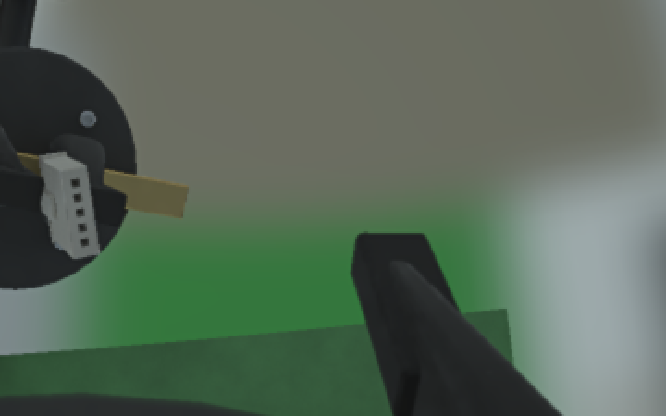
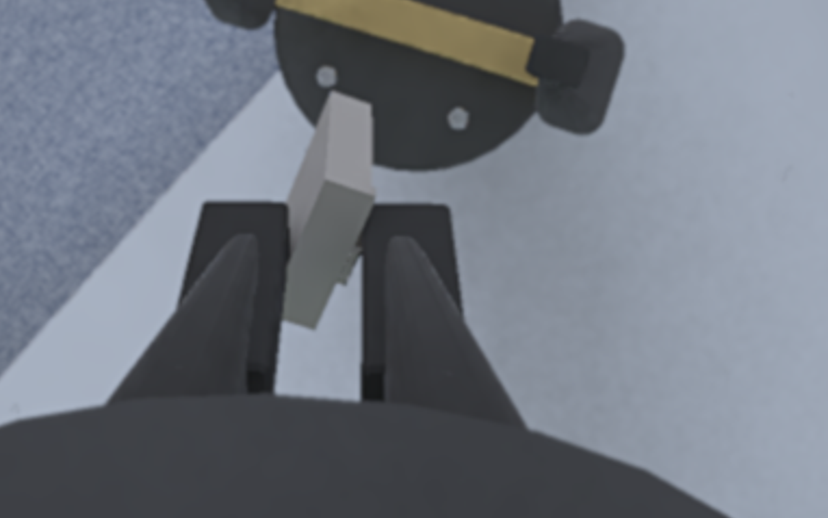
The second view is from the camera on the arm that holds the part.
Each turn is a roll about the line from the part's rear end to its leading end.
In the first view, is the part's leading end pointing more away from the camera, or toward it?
Toward
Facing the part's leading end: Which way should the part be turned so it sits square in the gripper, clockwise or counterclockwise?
Clockwise
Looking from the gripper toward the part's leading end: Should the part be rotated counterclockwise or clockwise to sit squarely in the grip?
Counterclockwise
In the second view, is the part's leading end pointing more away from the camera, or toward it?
Away
